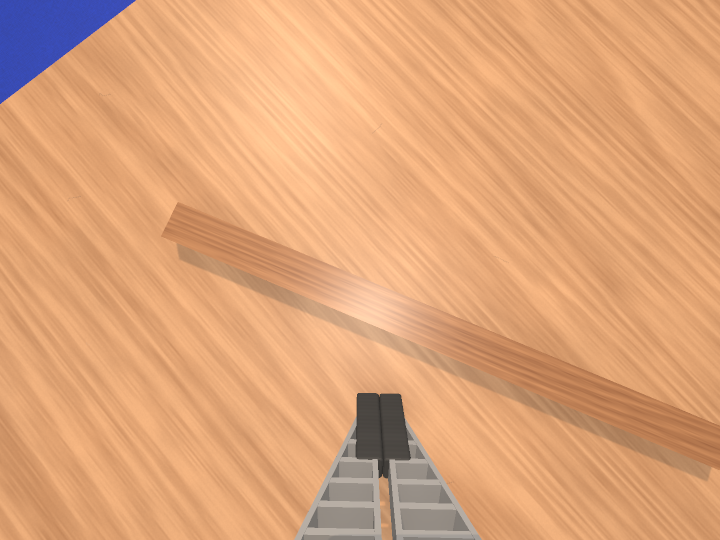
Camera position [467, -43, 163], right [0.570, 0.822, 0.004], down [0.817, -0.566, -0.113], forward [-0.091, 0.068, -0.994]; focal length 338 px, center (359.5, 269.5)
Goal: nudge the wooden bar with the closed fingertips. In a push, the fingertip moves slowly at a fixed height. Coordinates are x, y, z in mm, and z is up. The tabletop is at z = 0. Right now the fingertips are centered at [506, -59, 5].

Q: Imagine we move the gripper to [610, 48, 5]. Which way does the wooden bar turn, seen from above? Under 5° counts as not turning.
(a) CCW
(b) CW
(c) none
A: c

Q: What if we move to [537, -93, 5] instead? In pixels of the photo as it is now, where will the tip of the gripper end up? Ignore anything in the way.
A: [355, 506]
